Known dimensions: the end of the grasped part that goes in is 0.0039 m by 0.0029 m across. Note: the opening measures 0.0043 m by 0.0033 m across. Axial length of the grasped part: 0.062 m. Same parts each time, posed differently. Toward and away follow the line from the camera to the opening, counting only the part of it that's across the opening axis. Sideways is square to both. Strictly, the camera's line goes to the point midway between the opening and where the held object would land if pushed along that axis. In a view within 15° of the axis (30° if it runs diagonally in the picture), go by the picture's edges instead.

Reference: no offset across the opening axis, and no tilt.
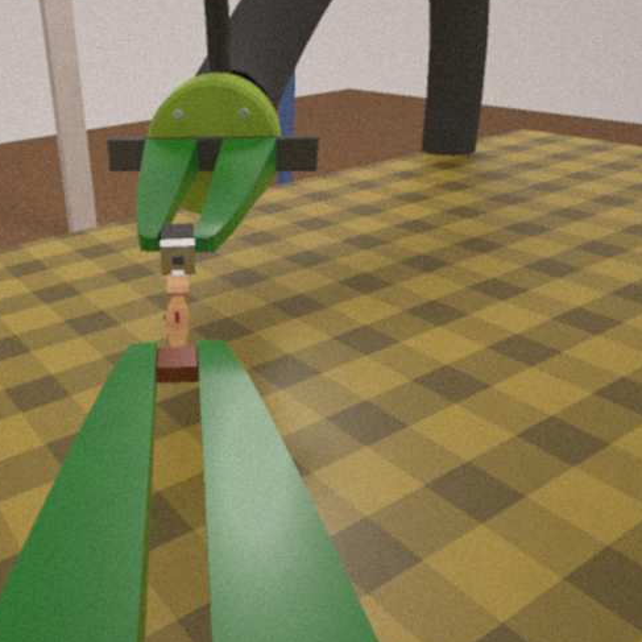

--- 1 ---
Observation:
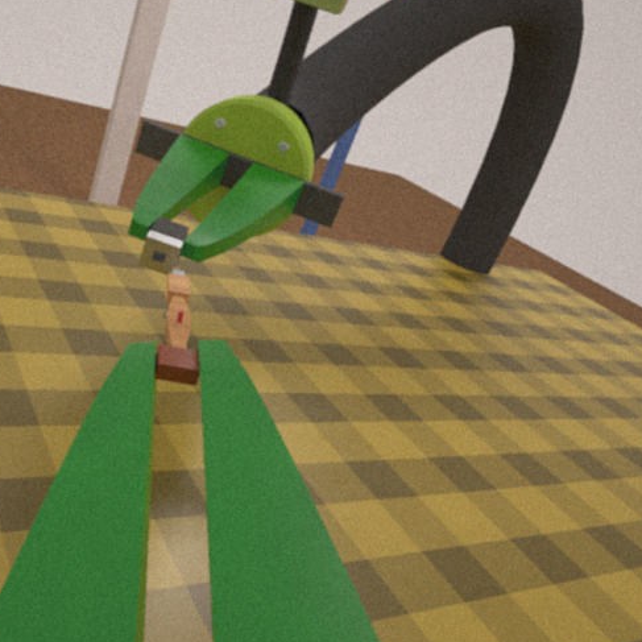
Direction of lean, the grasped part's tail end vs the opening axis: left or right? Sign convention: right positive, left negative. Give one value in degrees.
8.5

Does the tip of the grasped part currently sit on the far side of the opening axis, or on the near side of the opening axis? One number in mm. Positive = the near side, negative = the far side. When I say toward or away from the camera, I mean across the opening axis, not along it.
-1.9

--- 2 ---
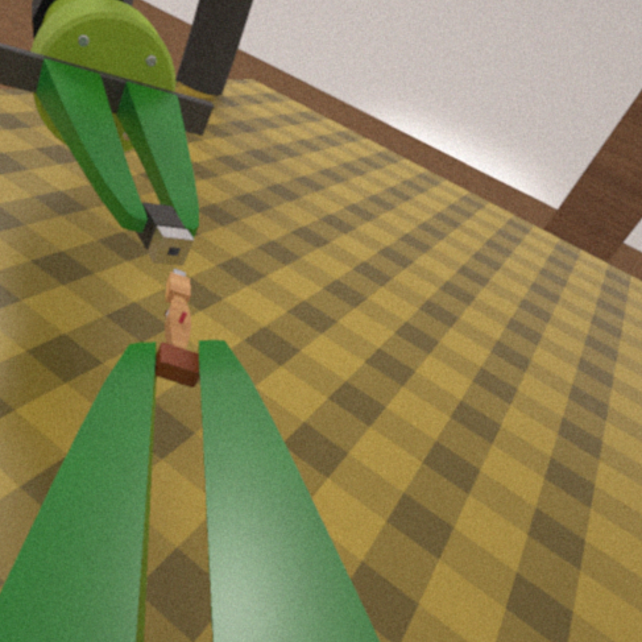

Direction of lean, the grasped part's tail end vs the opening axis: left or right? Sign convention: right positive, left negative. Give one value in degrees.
-11.9

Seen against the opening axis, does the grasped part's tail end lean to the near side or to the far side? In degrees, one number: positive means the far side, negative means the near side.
-22.6

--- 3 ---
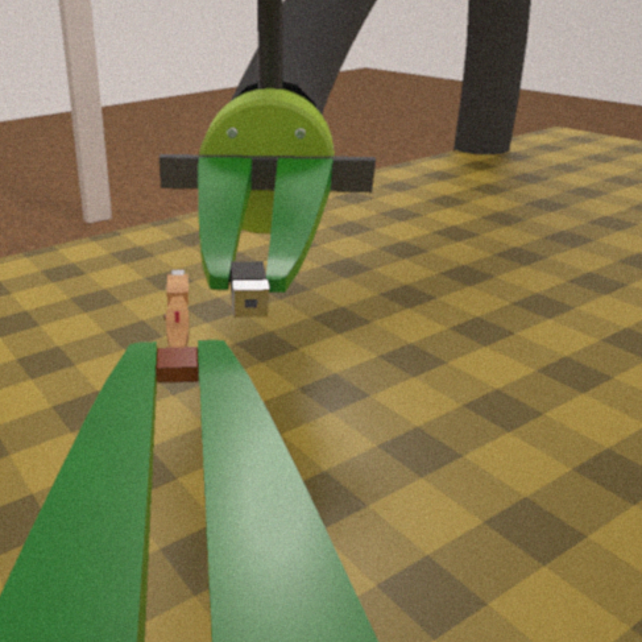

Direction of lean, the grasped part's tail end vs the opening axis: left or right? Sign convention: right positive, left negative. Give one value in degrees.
1.1

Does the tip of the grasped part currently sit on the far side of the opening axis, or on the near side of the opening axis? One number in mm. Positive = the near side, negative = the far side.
13.9

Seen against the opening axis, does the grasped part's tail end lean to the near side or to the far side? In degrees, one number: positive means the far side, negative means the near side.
-1.8

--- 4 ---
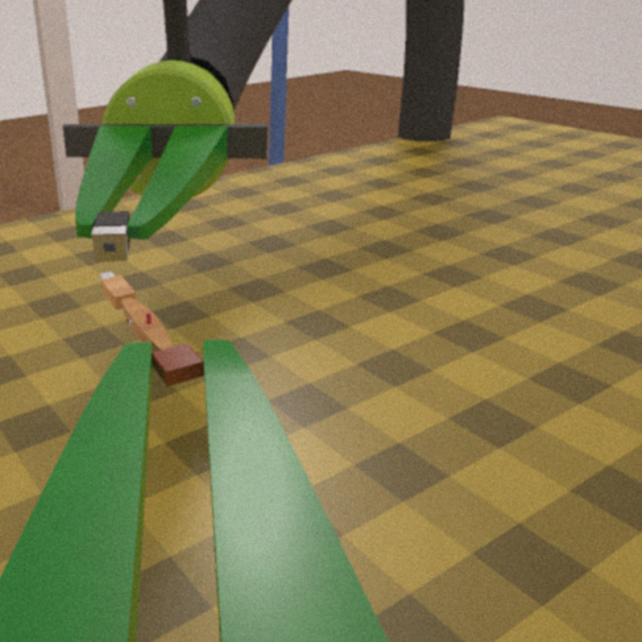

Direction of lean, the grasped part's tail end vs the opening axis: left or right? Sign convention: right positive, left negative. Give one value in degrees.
23.3

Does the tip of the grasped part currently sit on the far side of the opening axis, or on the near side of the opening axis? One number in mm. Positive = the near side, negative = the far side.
1.4

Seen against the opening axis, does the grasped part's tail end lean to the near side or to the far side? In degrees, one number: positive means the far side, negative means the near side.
-6.3

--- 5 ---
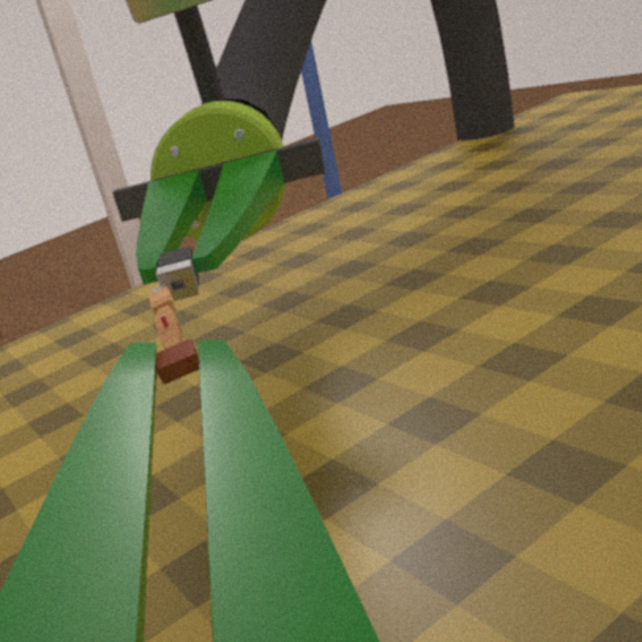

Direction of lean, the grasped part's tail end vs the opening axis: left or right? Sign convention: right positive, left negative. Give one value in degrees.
7.3

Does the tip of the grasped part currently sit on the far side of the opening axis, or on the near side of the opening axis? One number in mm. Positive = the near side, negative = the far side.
-2.7

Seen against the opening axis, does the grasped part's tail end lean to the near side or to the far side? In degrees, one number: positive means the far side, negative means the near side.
-2.9

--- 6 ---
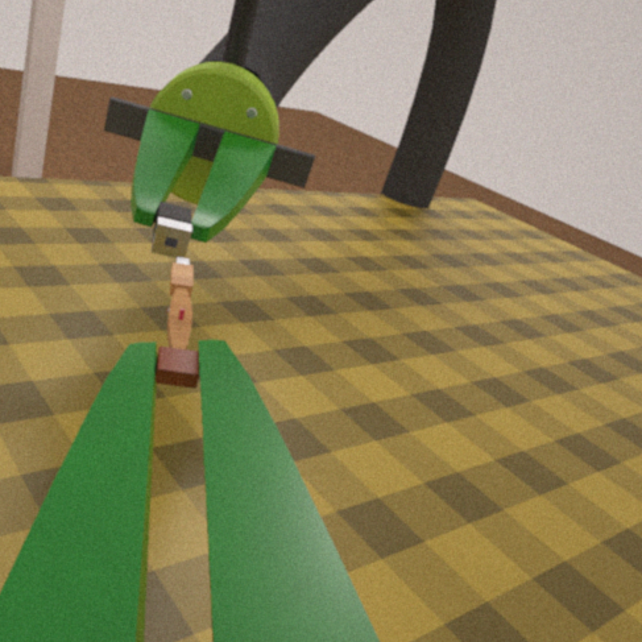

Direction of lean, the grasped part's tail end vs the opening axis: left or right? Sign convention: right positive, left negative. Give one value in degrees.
-1.0

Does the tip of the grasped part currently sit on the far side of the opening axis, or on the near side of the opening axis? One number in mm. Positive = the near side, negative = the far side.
-1.6

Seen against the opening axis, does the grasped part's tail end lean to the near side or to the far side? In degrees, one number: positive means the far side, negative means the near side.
3.7

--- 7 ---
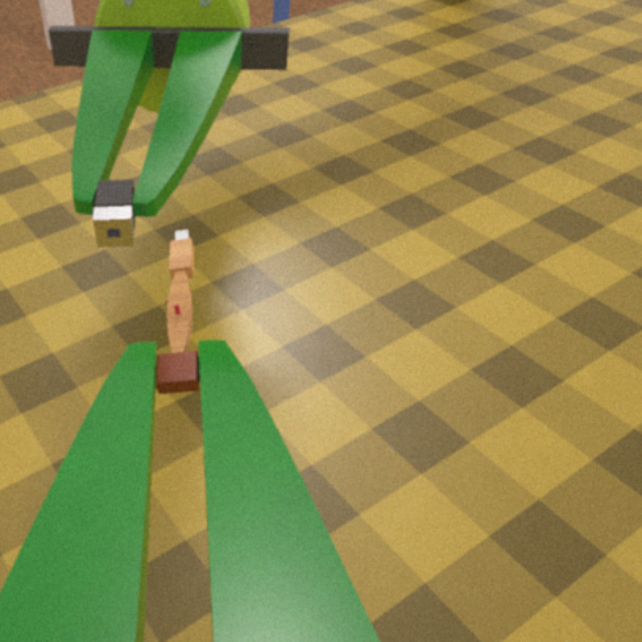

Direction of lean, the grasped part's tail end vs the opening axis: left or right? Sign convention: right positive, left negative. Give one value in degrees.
-1.9

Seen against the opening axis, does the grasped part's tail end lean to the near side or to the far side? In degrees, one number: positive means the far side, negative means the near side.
1.9
